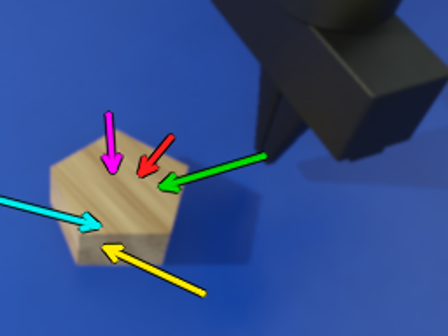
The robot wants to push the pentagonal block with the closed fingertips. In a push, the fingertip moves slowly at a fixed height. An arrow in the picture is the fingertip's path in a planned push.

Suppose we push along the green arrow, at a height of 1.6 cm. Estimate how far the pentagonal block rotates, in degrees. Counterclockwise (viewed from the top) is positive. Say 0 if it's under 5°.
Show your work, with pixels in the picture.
The push goes from (264, 155) to (161, 186).
In the picture, it goes mostly left.
The center of mass is at (118, 201).
The push's line passes through the center of mass.
Pushing left, through the center of mass, slides it with almost no turn.
Answer: 0
